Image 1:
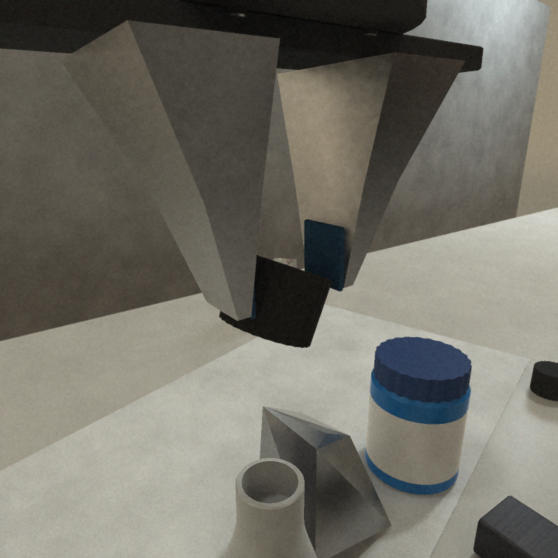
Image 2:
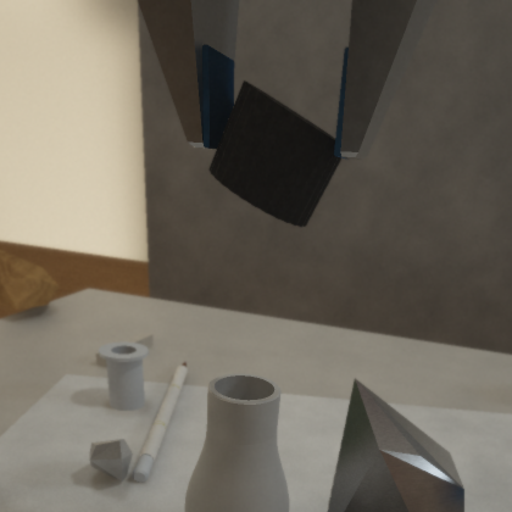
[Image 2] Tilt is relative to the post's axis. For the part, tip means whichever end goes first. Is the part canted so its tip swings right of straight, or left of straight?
Left
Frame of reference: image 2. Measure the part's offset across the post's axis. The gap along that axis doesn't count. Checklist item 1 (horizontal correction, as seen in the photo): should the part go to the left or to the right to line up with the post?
Left
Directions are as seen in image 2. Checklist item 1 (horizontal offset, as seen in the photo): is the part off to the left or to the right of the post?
Right
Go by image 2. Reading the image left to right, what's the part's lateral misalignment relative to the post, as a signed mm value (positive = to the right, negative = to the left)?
+1 mm
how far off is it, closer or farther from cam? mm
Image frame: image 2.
farther, 2 mm
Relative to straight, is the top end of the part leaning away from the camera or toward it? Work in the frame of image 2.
It leans 7.1 degrees toward the camera.
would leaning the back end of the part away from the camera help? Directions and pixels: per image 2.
yes
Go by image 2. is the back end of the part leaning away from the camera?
no
